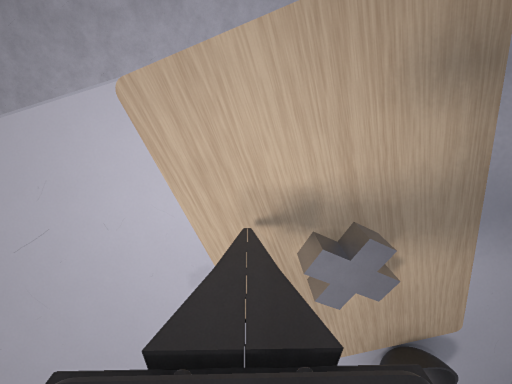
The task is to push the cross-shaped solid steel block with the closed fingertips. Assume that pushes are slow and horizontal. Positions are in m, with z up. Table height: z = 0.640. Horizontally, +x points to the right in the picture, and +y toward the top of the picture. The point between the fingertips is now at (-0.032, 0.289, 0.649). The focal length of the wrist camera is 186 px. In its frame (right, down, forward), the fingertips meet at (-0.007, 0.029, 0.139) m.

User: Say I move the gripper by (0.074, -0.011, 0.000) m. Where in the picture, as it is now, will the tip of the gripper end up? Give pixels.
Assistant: (341, 240)

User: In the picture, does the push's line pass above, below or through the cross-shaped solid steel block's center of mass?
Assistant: Above it

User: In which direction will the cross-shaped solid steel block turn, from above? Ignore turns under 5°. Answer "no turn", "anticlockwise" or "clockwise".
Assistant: clockwise
